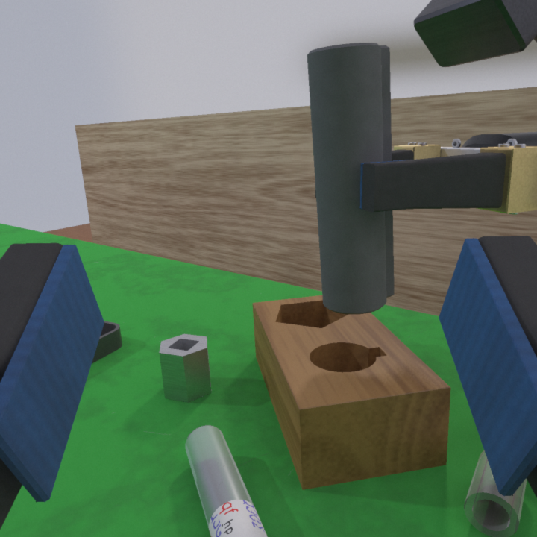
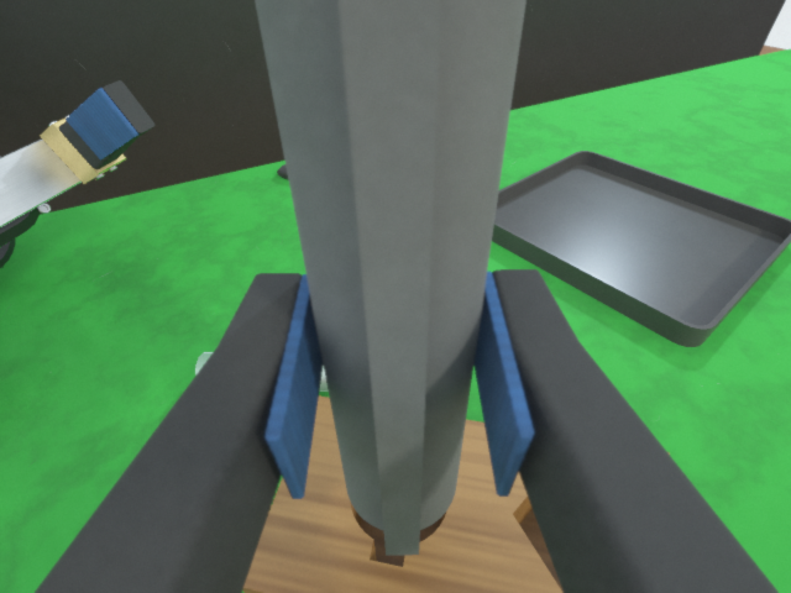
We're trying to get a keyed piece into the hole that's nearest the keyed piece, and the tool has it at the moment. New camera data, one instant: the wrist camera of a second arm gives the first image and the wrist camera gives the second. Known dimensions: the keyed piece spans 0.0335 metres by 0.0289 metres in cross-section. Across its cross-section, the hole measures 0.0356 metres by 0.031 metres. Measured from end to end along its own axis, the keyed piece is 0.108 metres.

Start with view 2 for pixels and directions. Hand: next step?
Tilt the keyed piece's back end 3 degrees toward the viewer, pivoting on its leading end. Turn it 12 degrees clockwise, as seen from its back end. Shift the keyed piece 7 mm away from the viewer. Then guide it straight in.
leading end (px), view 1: (354, 303)
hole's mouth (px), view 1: (342, 356)
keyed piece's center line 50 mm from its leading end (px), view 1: (349, 194)
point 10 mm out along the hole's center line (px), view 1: (342, 336)
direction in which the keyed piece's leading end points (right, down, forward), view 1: [0.09, 0.95, 0.30]
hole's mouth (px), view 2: (399, 492)
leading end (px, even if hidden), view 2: (401, 477)
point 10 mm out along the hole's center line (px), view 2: (399, 477)
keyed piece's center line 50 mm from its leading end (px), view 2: (398, 343)
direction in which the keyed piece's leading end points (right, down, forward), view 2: [0.02, 0.77, 0.64]
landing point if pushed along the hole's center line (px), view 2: (401, 515)
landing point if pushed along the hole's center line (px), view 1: (354, 352)
